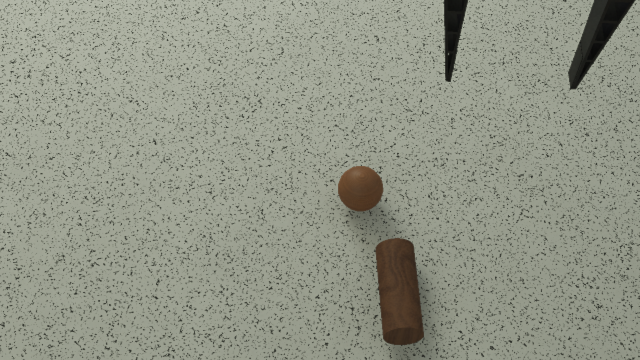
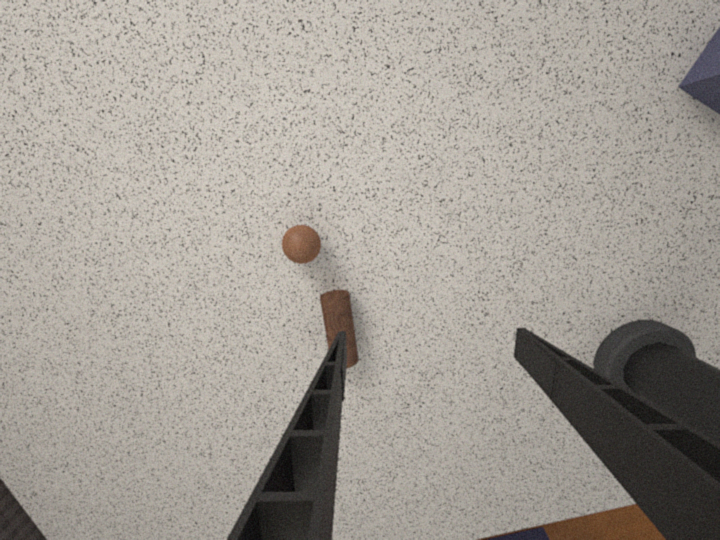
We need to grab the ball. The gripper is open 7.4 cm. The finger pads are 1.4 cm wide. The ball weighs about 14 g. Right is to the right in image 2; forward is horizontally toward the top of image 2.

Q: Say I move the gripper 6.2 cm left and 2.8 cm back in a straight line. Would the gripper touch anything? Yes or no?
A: No
